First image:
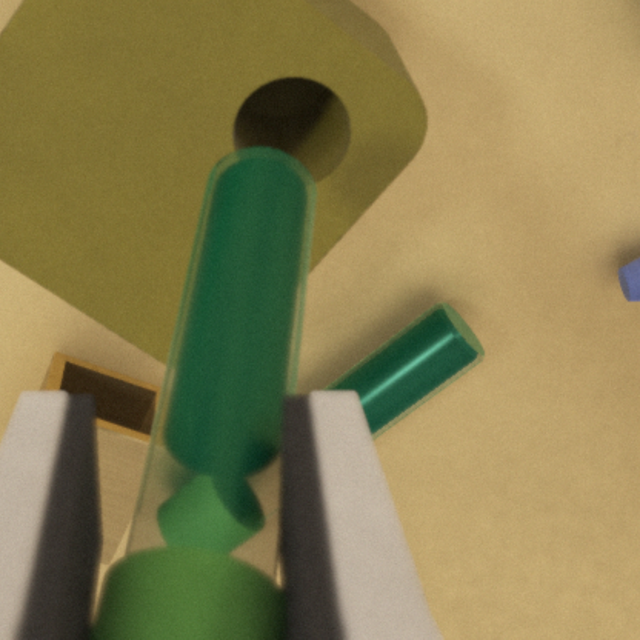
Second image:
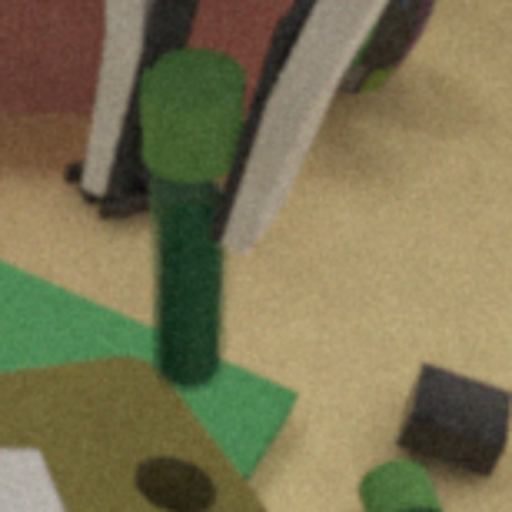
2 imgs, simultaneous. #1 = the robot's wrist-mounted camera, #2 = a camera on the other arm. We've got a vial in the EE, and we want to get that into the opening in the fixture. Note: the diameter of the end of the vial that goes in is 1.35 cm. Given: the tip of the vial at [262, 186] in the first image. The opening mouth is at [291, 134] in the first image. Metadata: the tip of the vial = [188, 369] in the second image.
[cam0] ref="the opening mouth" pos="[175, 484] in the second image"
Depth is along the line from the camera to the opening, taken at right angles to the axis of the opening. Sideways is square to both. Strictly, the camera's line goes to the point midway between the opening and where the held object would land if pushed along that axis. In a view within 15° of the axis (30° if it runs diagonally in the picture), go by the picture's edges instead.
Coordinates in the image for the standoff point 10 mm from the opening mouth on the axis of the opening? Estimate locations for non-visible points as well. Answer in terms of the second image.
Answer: [187, 449]
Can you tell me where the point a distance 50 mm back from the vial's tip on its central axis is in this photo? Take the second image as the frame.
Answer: [191, 179]
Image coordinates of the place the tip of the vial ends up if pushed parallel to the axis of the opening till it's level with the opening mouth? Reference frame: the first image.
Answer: [254, 115]
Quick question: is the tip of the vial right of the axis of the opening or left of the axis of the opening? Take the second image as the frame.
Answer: left
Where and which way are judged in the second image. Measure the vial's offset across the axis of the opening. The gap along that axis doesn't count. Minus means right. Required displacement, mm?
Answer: -4.8 mm
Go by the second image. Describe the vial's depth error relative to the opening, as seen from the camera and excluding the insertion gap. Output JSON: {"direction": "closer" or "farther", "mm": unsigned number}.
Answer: {"direction": "farther", "mm": 3.8}
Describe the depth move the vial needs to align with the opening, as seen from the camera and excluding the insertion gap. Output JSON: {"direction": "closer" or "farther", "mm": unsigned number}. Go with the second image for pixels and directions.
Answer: {"direction": "closer", "mm": 3.8}
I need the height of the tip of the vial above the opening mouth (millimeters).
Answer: 26.1 mm
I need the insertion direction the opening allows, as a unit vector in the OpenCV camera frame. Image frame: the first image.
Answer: [0.00, -0.46, 0.89]
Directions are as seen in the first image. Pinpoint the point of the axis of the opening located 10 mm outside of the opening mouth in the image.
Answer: [296, 159]
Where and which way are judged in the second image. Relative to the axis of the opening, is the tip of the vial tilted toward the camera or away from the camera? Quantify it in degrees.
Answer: away, 15 deg
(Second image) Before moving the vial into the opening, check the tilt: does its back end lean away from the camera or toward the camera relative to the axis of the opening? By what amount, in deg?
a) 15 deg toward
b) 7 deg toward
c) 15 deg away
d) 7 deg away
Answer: a
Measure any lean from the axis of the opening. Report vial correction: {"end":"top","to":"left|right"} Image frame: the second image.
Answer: {"end":"top","to":"right"}
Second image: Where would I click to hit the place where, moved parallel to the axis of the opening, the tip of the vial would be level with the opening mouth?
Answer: [156, 465]
